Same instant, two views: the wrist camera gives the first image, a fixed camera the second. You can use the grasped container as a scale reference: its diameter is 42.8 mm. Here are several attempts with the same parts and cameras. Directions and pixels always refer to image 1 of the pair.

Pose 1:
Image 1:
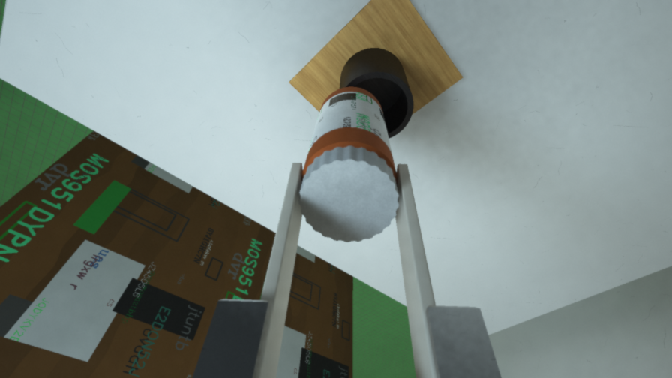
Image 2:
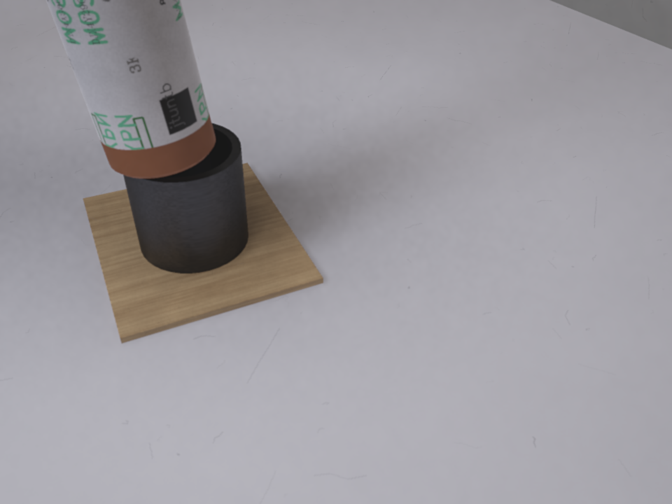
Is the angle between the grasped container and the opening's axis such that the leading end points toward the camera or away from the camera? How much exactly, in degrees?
away, 8°
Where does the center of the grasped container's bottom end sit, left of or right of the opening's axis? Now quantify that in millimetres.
left, 17 mm
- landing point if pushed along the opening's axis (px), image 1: (351, 112)
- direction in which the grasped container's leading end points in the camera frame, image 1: [0.05, -0.53, 0.85]

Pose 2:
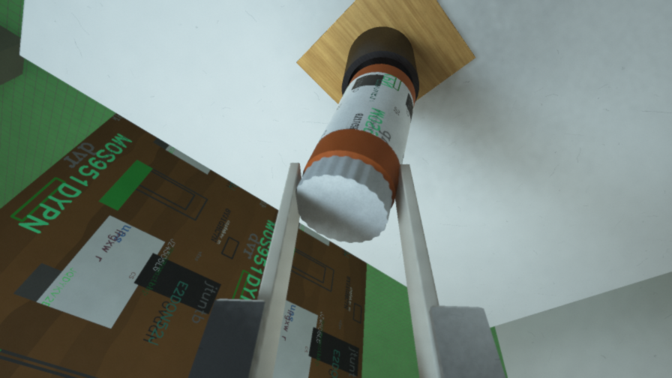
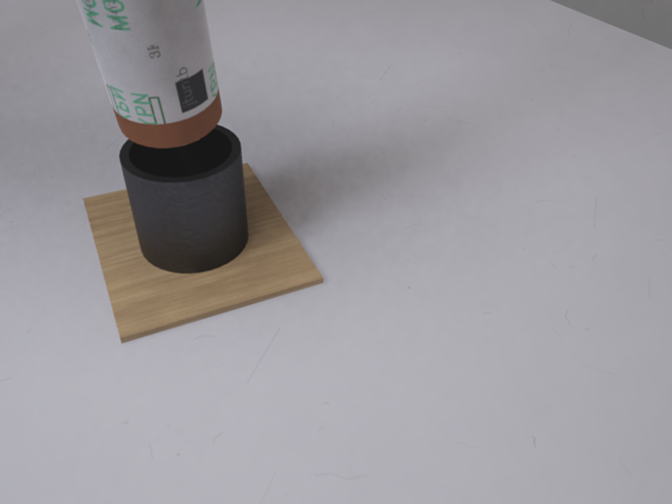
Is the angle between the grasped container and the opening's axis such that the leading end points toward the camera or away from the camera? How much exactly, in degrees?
toward, 1°
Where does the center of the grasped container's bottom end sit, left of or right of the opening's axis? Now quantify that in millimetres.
right, 1 mm
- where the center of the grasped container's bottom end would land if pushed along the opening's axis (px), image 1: (381, 86)
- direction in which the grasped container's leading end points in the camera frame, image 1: [0.27, -0.67, 0.69]

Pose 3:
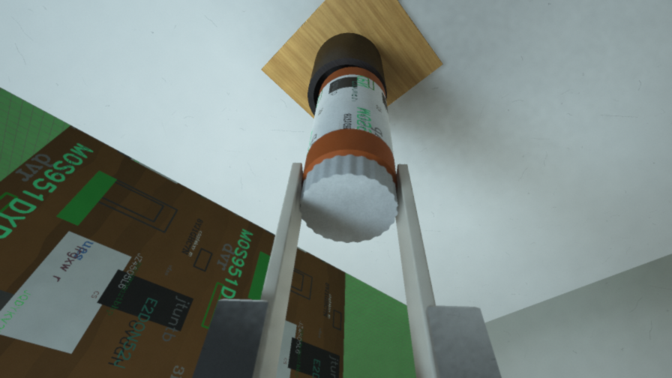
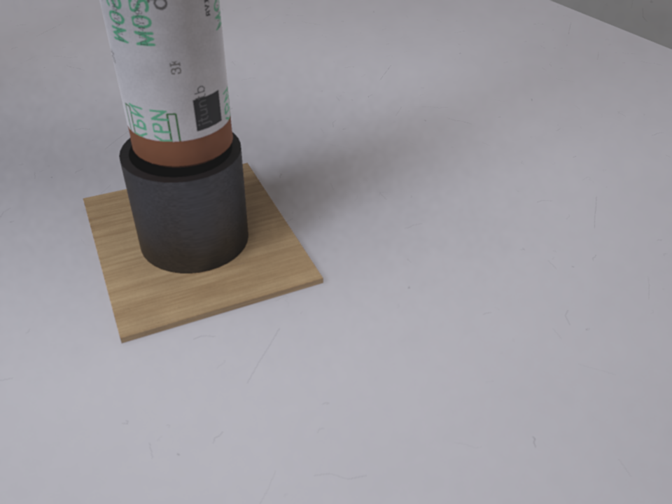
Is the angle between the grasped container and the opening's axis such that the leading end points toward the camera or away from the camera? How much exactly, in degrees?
0°
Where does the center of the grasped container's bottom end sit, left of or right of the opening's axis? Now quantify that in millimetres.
right, 3 mm
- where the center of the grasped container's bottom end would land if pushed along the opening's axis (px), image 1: (352, 97)
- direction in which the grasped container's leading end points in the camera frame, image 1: [0.05, -0.67, 0.74]

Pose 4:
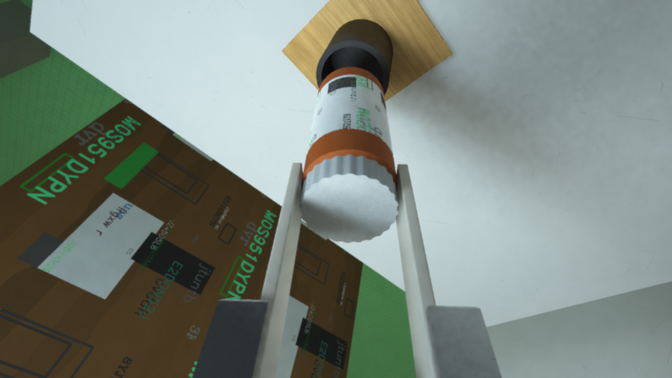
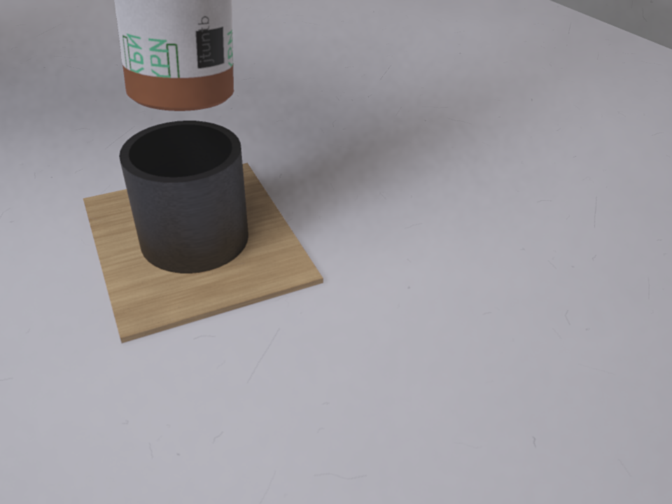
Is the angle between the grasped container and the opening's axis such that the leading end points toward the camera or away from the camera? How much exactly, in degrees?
away, 3°
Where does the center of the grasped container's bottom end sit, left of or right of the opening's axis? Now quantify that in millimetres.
right, 3 mm
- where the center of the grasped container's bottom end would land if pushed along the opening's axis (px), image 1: (355, 82)
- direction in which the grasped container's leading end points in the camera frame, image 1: [0.04, -0.67, 0.74]

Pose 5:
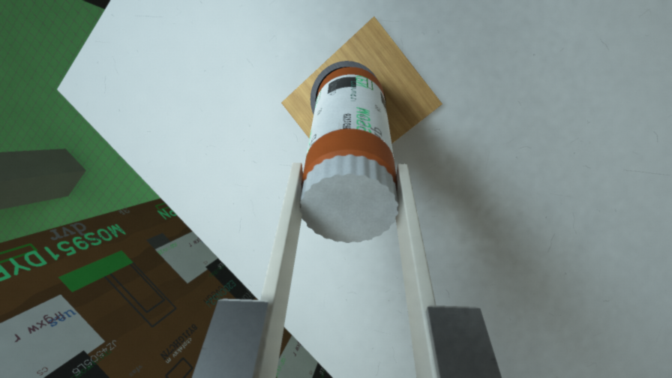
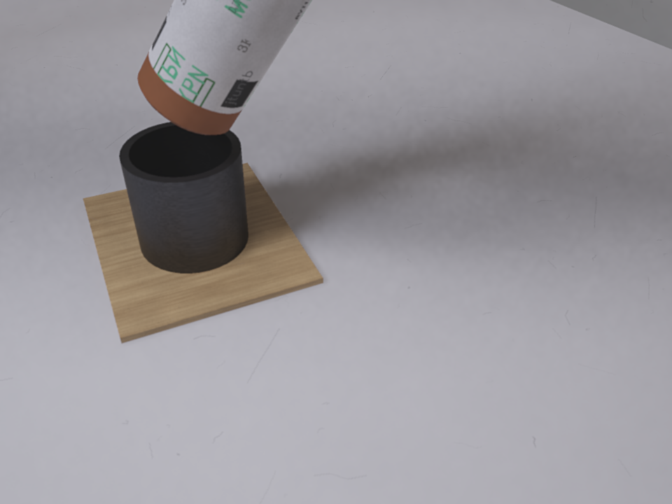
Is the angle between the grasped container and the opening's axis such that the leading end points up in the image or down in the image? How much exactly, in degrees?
up, 31°
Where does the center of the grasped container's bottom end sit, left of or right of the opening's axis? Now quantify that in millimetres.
right, 7 mm
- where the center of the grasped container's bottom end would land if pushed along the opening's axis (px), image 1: (354, 101)
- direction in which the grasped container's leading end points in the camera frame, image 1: [0.04, -0.67, 0.74]
